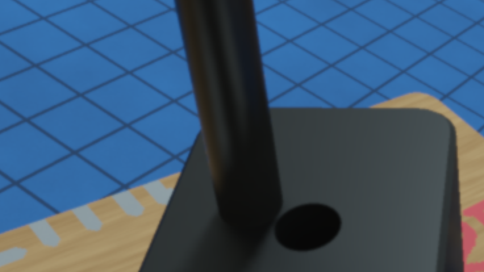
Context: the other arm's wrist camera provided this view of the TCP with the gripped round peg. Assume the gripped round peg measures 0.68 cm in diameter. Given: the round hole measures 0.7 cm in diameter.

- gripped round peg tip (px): (250, 204)
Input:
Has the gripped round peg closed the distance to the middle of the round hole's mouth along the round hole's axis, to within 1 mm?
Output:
yes
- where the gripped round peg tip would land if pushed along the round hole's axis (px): (251, 206)
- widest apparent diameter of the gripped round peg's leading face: 66 px
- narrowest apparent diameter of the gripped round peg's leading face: 45 px
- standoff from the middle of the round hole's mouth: 0 mm
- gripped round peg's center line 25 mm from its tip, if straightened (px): (202, 8)
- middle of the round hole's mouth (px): (308, 226)
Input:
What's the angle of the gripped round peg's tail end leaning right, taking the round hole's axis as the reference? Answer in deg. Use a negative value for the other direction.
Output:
3
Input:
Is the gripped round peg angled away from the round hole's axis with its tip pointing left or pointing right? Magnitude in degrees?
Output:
left, 3°
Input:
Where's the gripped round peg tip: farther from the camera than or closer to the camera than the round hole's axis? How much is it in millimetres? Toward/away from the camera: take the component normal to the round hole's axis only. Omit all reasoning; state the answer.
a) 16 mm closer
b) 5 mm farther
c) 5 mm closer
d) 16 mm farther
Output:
b
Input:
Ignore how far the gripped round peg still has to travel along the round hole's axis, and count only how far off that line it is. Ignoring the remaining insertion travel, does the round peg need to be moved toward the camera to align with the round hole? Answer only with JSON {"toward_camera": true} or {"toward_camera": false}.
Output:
{"toward_camera": true}
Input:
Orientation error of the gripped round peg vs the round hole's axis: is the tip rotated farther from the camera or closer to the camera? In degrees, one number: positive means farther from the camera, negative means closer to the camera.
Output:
2
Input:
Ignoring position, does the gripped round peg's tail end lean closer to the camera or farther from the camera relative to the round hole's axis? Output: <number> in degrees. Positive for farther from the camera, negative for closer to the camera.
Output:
-2
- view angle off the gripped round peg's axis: 45°
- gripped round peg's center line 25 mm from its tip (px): (216, 12)
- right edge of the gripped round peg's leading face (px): (282, 197)
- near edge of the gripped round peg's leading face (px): (255, 227)
